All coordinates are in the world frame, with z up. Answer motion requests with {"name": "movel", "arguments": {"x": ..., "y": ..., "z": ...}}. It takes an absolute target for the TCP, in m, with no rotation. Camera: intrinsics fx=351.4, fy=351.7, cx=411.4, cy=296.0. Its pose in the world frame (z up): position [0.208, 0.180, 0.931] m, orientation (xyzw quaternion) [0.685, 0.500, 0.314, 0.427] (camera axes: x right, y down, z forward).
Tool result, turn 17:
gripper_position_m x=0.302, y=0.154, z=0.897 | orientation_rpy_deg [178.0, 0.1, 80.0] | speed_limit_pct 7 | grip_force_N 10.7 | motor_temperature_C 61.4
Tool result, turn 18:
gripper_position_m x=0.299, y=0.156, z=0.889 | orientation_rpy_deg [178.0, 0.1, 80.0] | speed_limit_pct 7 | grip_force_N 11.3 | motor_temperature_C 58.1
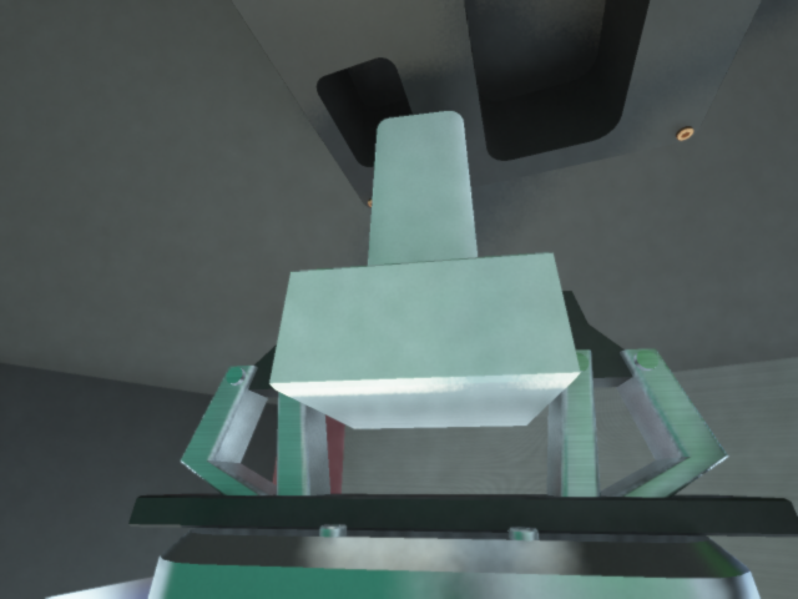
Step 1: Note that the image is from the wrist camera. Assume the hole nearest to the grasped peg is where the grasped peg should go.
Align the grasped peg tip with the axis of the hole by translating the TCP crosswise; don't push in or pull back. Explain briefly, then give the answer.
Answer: Now at x=0.299, y=0.156, z=0.889
Move by x=-0.012, y=-0.016, z=0.000
x: 0.299 - 0.012 = 0.287
y: 0.156 - 0.016 = 0.140
z: 0.889 + 0.000 = 0.889
Final answer: {"name": "movel", "arguments": {"x": 0.287, "y": 0.140, "z": 0.889}}
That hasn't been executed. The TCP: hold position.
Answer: {"name": "movel", "arguments": {"x": 0.299, "y": 0.156, "z": 0.889}}
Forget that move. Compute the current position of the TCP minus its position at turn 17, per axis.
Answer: x=-0.003, y=0.002, z=-0.008
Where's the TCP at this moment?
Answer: x=0.299, y=0.156, z=0.889
